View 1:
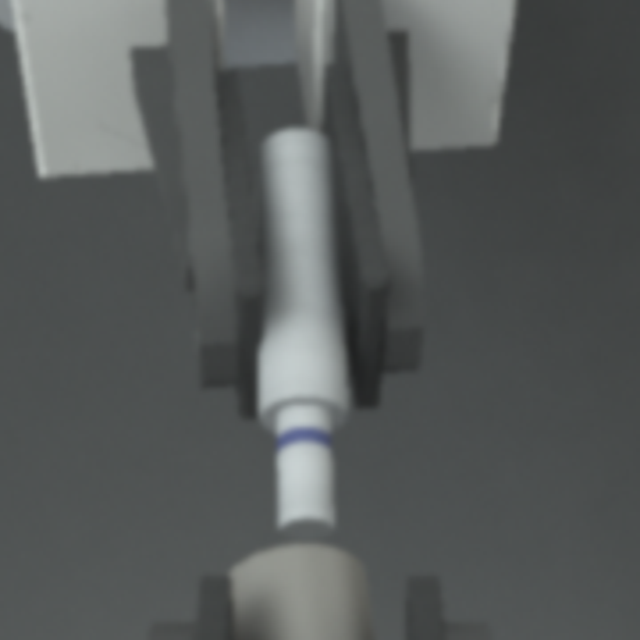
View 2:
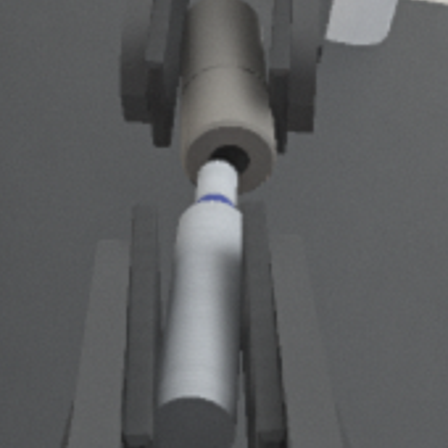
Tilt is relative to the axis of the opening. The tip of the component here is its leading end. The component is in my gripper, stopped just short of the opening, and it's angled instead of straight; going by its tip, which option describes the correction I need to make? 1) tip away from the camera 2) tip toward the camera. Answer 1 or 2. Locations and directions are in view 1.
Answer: 2

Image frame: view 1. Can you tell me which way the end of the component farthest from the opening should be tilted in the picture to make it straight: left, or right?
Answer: Left

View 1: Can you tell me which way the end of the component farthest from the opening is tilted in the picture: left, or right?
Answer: Right

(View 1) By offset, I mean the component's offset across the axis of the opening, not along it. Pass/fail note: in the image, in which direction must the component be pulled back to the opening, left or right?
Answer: Left
